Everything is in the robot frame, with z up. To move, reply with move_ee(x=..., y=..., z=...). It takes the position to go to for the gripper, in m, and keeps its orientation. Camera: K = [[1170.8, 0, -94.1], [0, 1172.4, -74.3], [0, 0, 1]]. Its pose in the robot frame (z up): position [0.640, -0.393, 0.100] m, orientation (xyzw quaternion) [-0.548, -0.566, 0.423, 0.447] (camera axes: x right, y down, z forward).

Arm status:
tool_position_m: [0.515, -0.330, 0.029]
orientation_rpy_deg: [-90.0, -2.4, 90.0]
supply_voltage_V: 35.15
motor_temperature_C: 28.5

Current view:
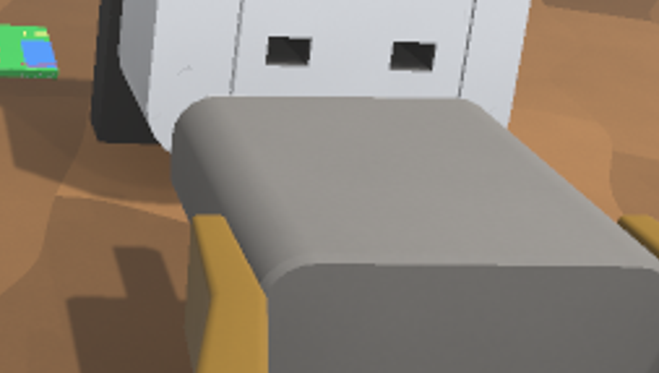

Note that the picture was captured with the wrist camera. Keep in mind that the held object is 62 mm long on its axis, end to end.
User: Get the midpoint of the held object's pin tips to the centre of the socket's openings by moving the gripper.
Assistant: move_ee(x=0.494, y=-0.313, z=0.031)
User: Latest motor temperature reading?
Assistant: 28.5 C
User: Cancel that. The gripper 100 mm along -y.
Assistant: move_ee(x=0.515, y=-0.430, z=0.029)
